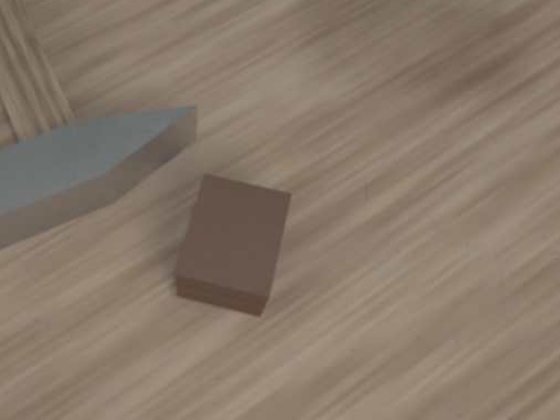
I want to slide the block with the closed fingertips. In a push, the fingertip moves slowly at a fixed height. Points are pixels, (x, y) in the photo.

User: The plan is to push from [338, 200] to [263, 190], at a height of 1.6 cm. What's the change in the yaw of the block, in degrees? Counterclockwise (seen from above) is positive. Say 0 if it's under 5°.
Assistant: 26
